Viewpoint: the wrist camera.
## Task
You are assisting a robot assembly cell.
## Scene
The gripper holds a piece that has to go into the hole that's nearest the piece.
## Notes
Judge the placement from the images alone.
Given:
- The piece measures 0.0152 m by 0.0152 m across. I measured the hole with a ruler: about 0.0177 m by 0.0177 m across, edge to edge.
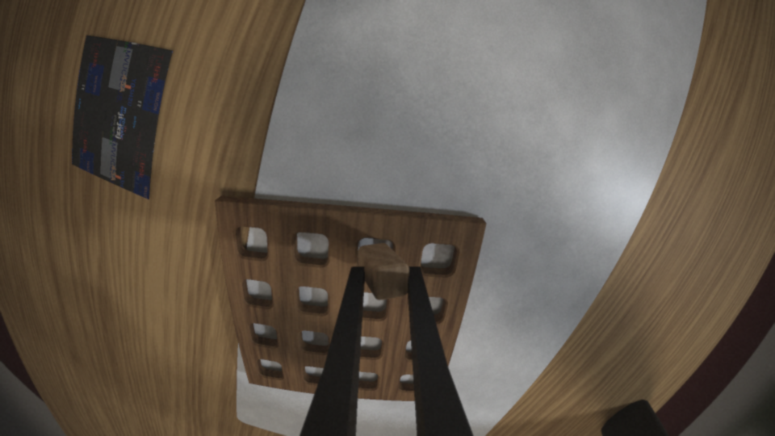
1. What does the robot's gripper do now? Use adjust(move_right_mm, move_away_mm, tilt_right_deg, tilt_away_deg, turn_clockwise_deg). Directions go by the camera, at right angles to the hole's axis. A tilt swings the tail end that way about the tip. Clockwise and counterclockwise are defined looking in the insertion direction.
adjust(0.7, 0.8, -17, 10, 5)
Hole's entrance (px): [374, 255]
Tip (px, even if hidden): [373, 258]
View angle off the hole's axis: 29 degrees
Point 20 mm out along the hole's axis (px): [373, 277]
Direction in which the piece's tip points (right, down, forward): [-0.30, -0.23, 0.93]
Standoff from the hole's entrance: 4.1 mm
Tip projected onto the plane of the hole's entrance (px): [373, 254]
